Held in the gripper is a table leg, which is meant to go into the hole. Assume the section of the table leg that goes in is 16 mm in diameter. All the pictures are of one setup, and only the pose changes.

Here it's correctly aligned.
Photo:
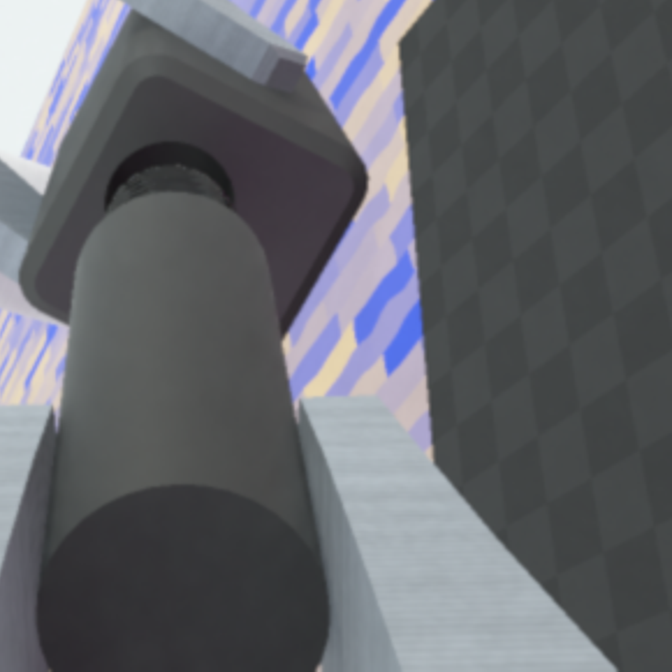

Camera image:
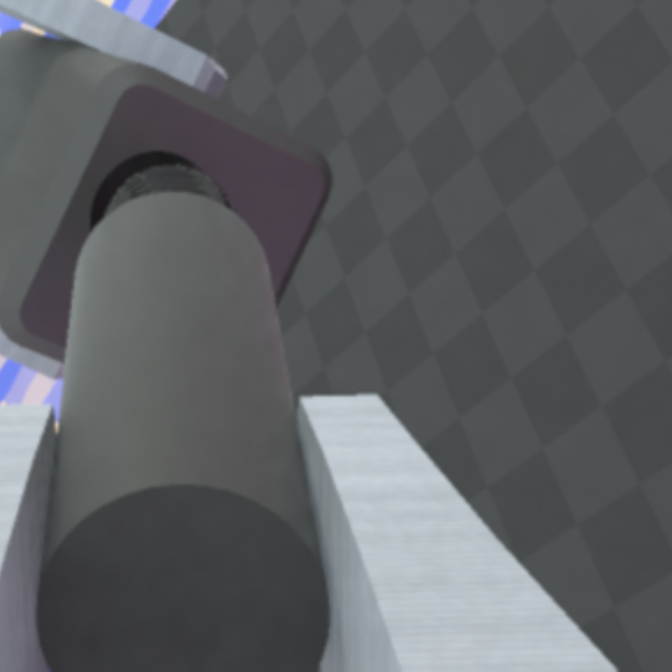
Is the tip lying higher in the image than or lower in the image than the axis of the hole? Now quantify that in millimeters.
0.0 mm
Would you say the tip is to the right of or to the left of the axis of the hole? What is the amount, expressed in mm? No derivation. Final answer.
0.0 mm
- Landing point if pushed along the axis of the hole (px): (154, 217)
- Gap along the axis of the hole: 5.9 mm

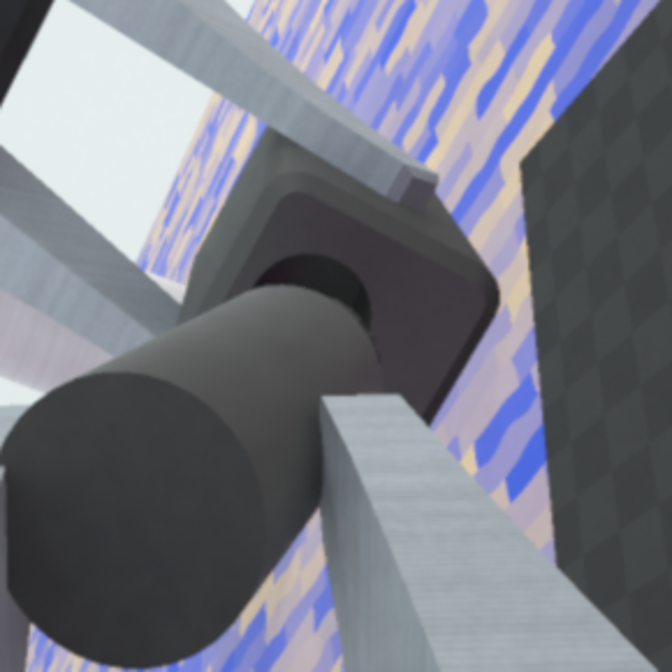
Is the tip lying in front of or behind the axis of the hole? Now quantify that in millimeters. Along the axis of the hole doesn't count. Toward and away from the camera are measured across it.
0.1 mm in front
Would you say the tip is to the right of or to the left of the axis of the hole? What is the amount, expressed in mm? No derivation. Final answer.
0.2 mm left
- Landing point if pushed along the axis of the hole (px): (307, 313)
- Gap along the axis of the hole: 19.7 mm

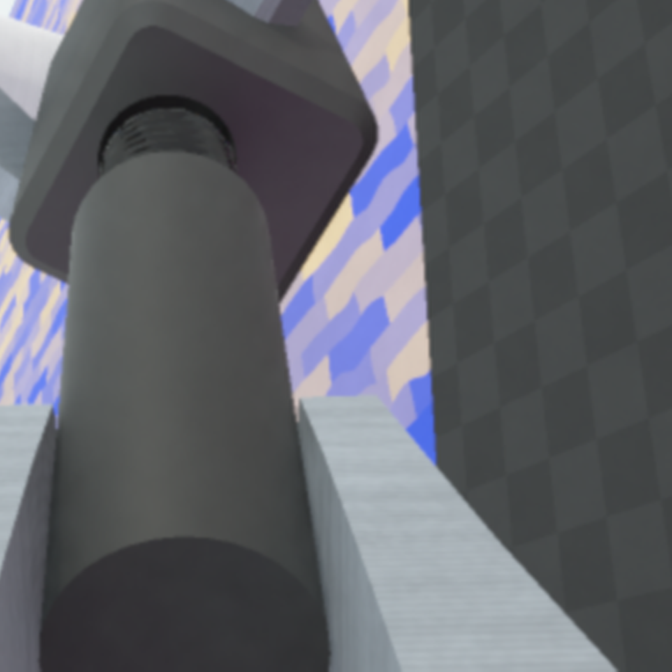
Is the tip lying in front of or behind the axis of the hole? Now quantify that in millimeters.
0.2 mm behind
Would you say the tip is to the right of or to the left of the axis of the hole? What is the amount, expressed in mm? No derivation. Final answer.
0.1 mm right
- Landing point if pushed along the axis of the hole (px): (167, 162)
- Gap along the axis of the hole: 2.3 mm

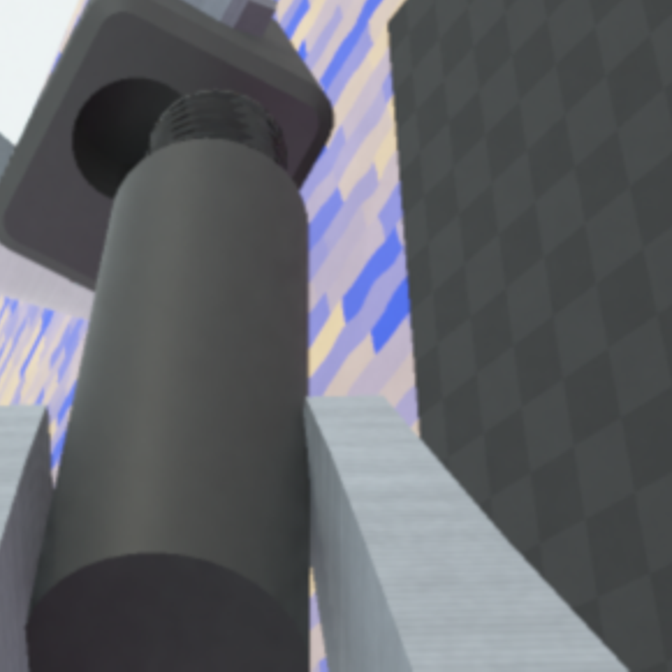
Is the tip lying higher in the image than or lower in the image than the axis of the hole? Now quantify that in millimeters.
2.2 mm higher
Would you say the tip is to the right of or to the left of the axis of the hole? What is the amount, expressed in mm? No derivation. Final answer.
9.5 mm right
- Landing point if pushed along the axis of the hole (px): (212, 125)
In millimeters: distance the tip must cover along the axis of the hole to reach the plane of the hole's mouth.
Can't tell exactly when looking along the axis: roughly 4 to 21 mm. A side view would help.

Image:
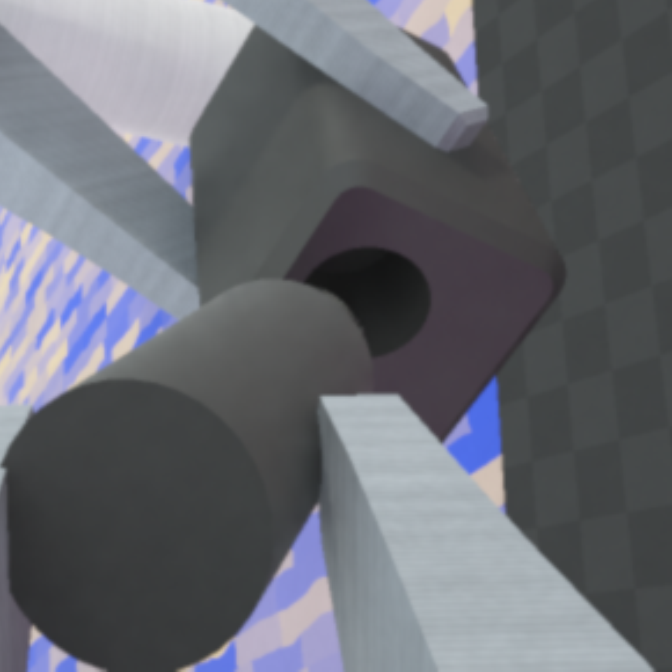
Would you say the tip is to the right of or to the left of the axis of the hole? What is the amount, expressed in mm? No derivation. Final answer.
8.6 mm left
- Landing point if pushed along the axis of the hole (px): (293, 311)
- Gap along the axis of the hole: 8.3 mm

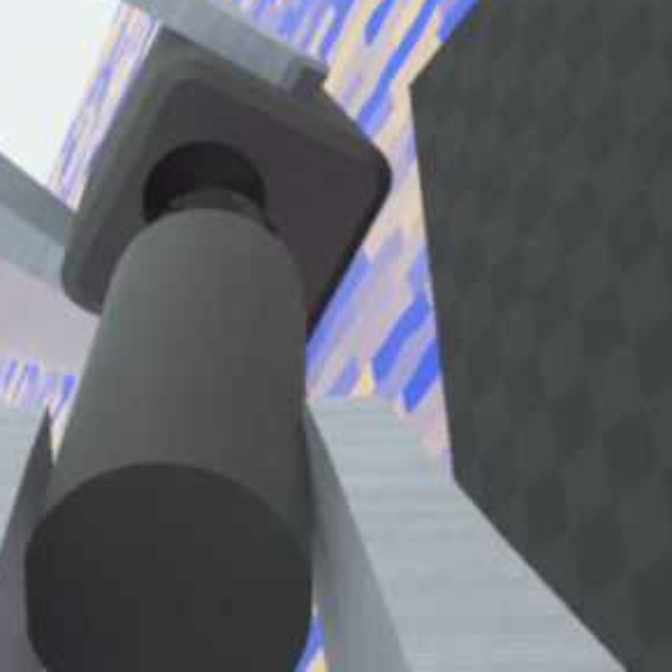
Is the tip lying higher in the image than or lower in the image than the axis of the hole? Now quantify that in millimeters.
1.9 mm lower
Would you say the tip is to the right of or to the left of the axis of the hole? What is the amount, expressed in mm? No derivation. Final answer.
0.6 mm right
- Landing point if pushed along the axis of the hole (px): (208, 215)
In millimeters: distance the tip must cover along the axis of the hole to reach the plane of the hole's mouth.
Can't tell exactly when looking along the axis: roughly 9 to 26 mm. A side view would help.
